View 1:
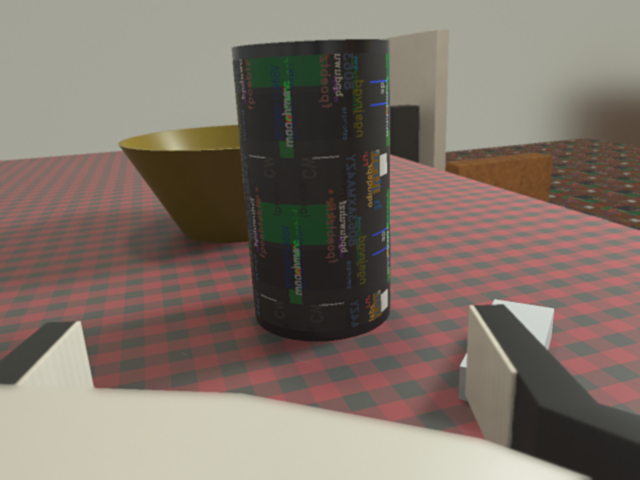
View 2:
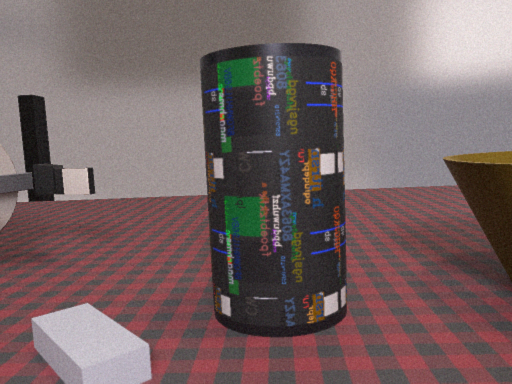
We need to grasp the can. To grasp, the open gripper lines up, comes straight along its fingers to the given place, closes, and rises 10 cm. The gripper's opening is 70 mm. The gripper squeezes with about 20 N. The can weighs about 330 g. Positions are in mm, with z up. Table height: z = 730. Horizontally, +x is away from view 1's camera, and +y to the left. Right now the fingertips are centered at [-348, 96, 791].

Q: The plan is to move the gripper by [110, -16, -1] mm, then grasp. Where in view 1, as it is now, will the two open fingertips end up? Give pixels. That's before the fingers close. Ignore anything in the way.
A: [249, 213] and [432, 205]

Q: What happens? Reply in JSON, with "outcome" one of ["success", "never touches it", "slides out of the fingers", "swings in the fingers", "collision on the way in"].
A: {"outcome": "never touches it"}

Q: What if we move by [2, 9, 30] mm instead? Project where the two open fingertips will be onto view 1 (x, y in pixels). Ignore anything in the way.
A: [13, 210] and [420, 193]

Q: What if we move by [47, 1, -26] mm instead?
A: [171, 357] and [416, 348]

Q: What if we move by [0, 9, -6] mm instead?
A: [48, 397] and [417, 383]
